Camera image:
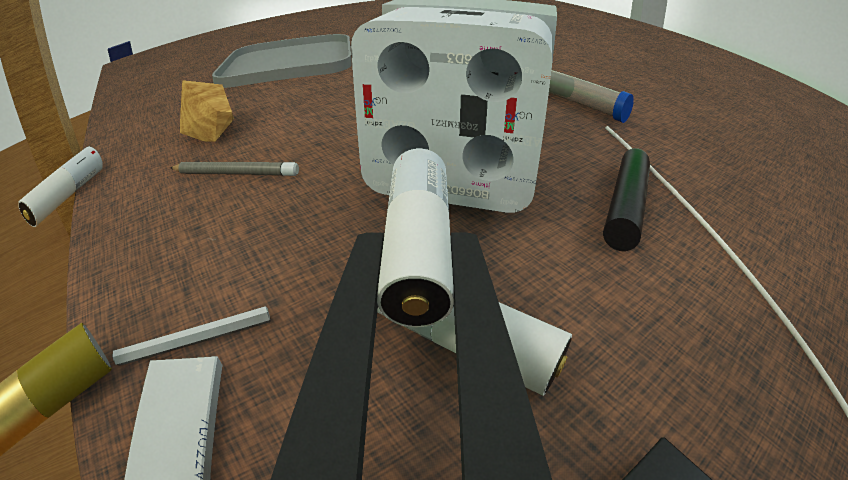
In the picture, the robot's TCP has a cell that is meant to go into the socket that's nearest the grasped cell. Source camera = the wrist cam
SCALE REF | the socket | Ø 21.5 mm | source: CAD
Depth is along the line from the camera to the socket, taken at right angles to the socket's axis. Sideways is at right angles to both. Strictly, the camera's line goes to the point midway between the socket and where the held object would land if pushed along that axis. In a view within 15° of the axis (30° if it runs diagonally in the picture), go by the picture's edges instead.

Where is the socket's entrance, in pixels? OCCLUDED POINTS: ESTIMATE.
x=404, y=148
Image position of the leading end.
x=419, y=171
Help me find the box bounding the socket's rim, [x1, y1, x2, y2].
[381, 125, 428, 169]
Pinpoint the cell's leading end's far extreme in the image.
x=407, y=191
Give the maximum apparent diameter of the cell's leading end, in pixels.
53
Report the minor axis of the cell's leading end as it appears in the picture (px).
45
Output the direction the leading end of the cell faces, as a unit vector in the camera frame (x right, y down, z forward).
[0.00, -0.64, 0.77]
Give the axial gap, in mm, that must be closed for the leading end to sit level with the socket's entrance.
16.2 mm
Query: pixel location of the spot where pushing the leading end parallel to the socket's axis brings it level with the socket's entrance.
x=429, y=153
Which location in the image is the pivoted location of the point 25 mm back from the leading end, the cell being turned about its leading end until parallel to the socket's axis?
x=400, y=205
